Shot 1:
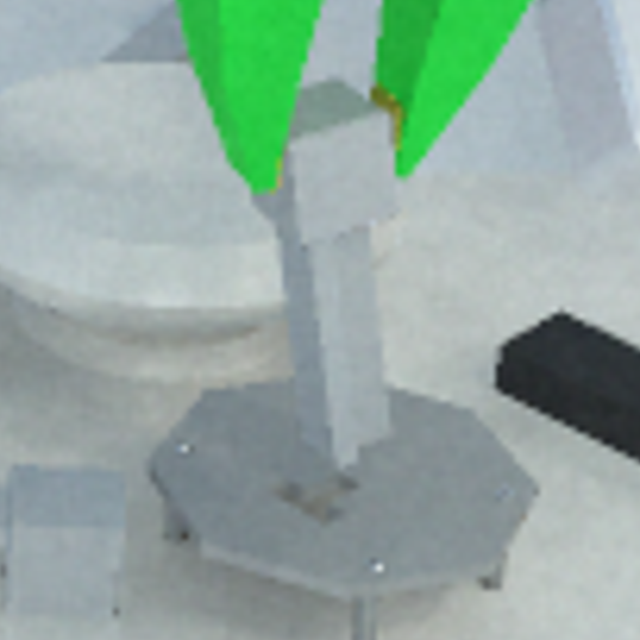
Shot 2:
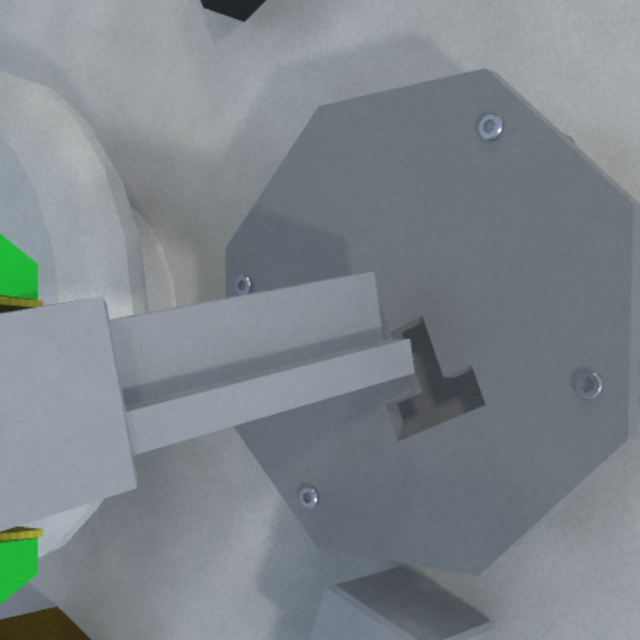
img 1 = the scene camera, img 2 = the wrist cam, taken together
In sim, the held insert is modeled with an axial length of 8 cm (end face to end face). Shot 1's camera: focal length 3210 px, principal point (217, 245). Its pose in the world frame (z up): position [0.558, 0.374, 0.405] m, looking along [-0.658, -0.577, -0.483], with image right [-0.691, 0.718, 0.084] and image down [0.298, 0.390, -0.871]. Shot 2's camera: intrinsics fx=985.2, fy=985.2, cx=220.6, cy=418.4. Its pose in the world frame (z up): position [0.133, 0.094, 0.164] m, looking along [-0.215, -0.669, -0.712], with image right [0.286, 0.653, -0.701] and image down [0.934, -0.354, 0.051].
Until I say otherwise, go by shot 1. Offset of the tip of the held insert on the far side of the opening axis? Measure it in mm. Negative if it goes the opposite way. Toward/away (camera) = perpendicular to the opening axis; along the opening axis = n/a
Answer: 8.0
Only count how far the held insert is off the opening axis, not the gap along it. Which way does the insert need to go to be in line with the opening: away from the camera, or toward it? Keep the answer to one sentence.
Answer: It needs to go toward the camera.
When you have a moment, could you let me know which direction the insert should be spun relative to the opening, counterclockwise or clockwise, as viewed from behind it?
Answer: Counterclockwise
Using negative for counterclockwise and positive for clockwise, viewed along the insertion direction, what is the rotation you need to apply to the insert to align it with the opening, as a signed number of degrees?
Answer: -20°
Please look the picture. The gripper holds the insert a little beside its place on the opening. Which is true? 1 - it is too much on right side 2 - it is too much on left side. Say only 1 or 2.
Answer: 1
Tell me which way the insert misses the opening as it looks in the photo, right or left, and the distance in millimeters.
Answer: Right, 4.9 millimeters
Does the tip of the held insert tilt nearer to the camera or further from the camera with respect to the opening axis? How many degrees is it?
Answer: nearer, 1°
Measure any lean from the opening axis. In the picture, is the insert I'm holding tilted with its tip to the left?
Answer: No
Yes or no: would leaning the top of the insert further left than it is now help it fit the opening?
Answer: no
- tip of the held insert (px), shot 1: (352, 441)
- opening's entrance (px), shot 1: (323, 492)
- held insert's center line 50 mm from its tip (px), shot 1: (329, 237)
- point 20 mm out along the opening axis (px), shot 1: (332, 414)
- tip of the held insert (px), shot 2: (368, 324)
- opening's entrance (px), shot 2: (422, 373)
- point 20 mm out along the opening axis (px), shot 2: (349, 375)
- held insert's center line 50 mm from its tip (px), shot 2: (113, 384)
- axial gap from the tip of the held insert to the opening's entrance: 8.9 mm
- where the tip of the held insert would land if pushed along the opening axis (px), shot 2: (399, 324)
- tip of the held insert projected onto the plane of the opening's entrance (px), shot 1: (348, 475)
